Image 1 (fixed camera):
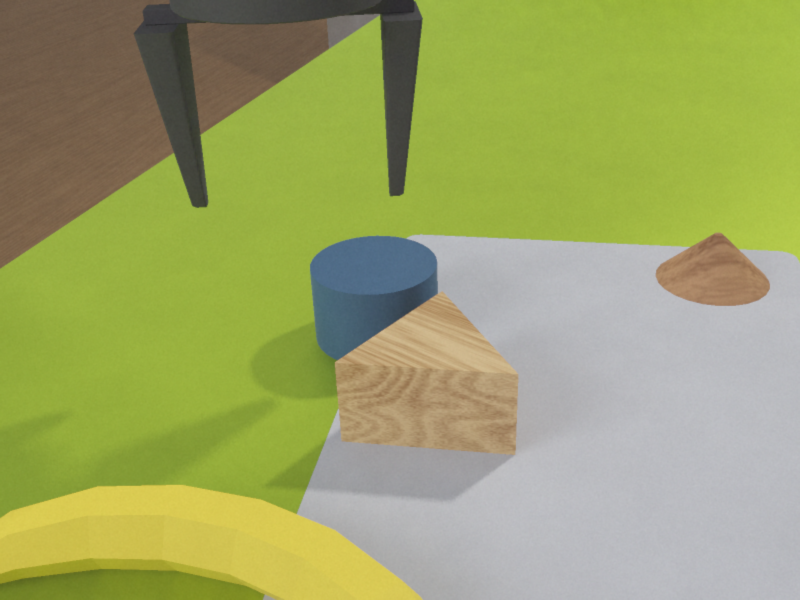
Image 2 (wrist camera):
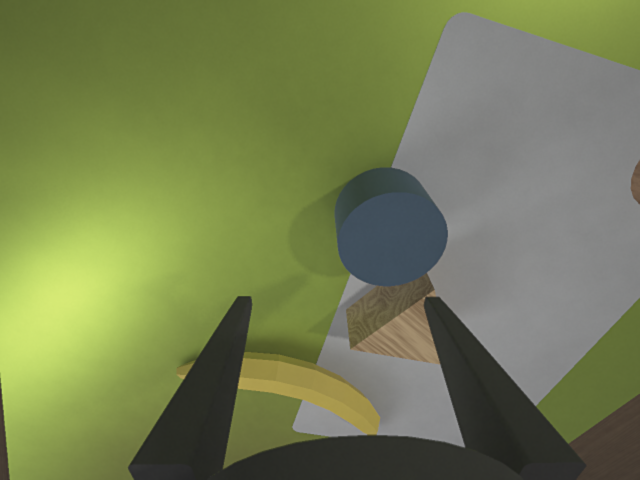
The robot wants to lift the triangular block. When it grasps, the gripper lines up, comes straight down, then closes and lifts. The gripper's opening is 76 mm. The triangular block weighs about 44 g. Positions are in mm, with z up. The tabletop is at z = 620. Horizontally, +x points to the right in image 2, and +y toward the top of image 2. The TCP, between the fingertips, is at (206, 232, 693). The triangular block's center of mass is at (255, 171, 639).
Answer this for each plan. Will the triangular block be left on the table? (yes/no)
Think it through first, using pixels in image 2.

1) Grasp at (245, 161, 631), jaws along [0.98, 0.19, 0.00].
Open fingertips: (333, 326) and (441, 310)
Their height above the table: 11 mm
Way in: clear.
The fingers overlap it by 27 mm from their tips.
Width at the pads: 58 mm
Once gripped, the pads press on it head-on.
Weight: about 44 g
Center of mass: (403, 316), 12 mm horizontally from the middle of where it's gripped
The pads can hold that.
Answer: no
